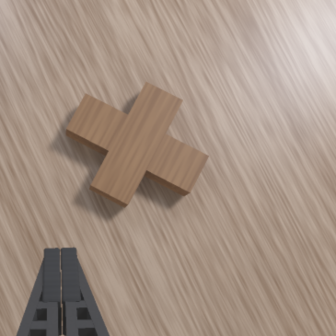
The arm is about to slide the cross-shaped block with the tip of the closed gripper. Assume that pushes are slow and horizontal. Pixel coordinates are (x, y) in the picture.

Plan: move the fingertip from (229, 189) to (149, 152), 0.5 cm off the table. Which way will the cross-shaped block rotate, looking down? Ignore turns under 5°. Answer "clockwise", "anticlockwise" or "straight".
straight
